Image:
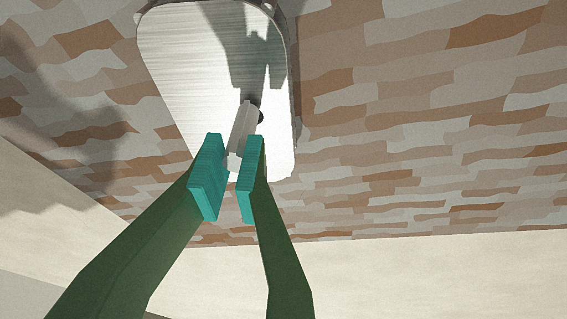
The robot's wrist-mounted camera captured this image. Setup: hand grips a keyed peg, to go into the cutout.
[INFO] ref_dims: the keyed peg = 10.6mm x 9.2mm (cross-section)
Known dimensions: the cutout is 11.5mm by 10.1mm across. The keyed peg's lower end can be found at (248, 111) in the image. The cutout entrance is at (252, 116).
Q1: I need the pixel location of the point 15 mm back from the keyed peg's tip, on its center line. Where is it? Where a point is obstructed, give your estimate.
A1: (242, 136)

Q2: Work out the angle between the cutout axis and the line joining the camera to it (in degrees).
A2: 40

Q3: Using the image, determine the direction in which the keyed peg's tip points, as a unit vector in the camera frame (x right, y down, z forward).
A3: [0.08, -0.75, 0.66]

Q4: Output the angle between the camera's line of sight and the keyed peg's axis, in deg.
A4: 40

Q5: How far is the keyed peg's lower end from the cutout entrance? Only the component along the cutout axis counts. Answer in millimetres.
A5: 2.9 mm

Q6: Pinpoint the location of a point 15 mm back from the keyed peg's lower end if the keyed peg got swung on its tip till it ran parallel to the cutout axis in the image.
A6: (242, 136)

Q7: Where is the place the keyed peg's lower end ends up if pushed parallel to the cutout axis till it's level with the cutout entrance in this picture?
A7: (249, 107)

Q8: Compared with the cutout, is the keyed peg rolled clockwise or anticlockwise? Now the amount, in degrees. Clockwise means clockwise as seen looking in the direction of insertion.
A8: 4° clockwise

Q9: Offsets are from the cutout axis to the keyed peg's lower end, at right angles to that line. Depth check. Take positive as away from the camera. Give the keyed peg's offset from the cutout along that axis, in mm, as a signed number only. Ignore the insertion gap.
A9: -4.3

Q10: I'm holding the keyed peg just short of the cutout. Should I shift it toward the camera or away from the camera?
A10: I should shift it away from the camera.

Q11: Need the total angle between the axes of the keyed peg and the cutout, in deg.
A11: 0
